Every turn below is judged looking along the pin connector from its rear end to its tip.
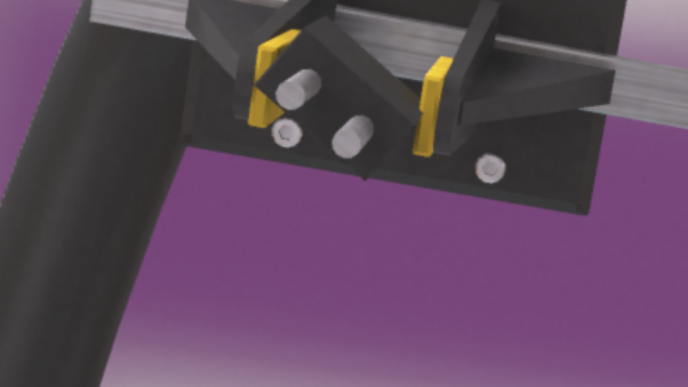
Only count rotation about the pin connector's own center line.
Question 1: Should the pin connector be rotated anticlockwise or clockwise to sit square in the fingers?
Clockwise
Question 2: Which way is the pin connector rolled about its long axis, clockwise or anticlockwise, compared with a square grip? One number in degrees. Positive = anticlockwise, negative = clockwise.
32
